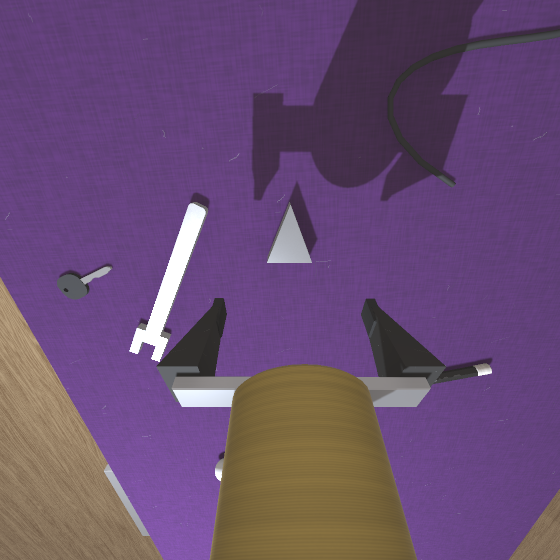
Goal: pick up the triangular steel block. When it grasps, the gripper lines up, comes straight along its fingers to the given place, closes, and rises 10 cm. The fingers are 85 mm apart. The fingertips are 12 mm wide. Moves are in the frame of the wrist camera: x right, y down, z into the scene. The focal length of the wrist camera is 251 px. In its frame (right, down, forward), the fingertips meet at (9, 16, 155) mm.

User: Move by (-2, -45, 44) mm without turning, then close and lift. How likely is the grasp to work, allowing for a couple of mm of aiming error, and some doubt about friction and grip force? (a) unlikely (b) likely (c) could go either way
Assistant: b
